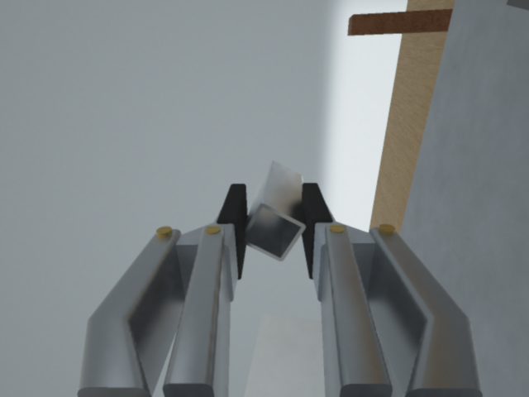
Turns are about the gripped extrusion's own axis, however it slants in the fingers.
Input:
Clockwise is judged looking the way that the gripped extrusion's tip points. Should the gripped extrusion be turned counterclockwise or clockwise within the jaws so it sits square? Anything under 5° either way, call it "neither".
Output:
counterclockwise
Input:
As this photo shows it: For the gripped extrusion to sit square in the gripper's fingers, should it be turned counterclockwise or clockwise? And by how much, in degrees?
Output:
28.8° counterclockwise
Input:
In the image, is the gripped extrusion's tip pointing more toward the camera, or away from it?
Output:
away
